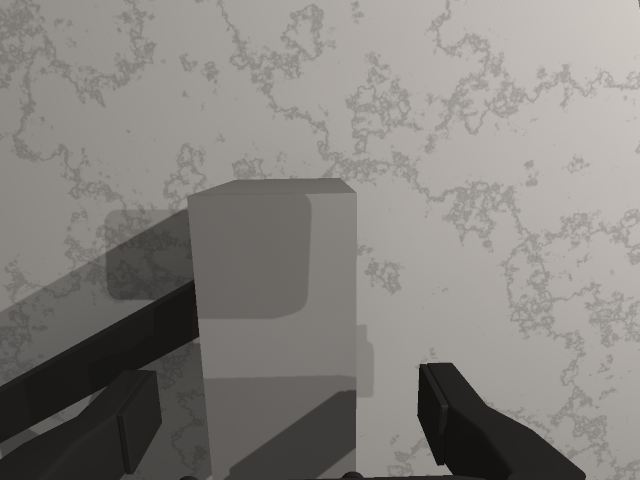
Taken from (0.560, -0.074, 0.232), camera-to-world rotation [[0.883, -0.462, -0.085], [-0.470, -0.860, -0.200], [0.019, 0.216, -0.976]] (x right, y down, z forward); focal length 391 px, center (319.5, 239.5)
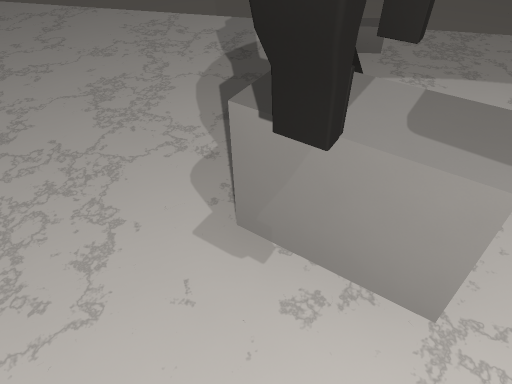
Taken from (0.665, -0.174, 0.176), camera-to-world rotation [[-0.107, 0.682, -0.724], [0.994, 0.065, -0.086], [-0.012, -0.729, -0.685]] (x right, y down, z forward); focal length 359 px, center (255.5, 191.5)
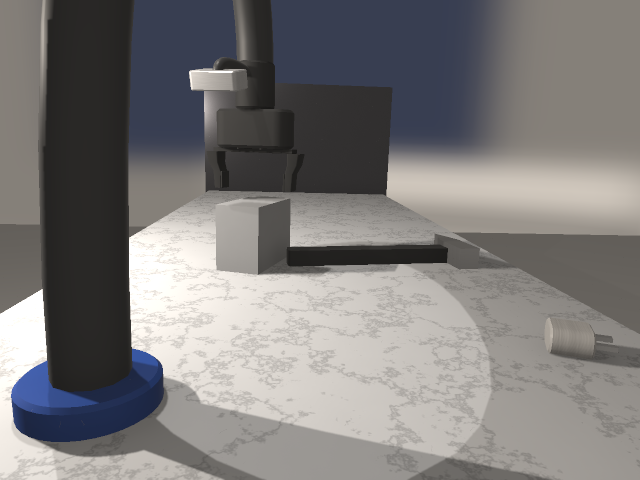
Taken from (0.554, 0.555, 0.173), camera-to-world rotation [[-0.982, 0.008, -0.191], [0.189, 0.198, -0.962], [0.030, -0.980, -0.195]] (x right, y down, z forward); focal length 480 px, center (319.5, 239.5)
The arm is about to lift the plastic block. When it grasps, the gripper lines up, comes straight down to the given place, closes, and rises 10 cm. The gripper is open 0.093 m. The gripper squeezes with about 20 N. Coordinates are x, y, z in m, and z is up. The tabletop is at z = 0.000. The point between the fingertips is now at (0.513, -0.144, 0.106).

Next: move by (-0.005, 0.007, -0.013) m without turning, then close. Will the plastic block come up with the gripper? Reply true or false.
false

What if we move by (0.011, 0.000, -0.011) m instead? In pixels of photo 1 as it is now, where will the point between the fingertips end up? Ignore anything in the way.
(316, 364)

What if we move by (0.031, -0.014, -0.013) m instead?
(376, 367)

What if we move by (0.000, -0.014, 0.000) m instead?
(307, 422)

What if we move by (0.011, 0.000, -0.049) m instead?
(315, 322)

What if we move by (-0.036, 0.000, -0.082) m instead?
(242, 334)

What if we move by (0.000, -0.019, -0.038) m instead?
(313, 375)
